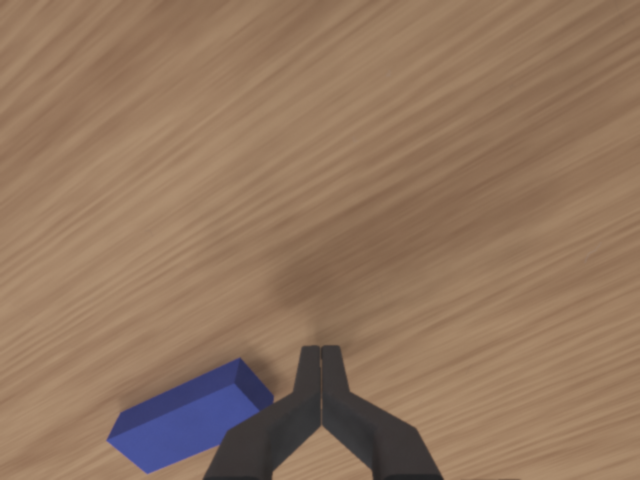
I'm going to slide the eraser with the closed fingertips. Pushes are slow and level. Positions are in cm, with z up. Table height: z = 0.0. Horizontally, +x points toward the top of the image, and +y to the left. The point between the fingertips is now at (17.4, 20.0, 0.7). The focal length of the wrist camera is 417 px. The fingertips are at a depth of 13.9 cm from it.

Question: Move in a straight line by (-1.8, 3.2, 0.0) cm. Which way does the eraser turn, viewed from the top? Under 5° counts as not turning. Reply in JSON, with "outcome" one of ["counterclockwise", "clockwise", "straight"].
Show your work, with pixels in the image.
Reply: The push goes from (321, 364) to (229, 403).
In the image, it goes mostly left.
The center of mass is at (192, 417).
The push's line passes through the center of mass.
Pushing left, through the center of mass, slides it with almost no turn.
Answer: {"outcome": "straight"}

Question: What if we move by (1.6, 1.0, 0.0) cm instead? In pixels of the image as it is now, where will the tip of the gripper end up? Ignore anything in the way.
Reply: (289, 327)
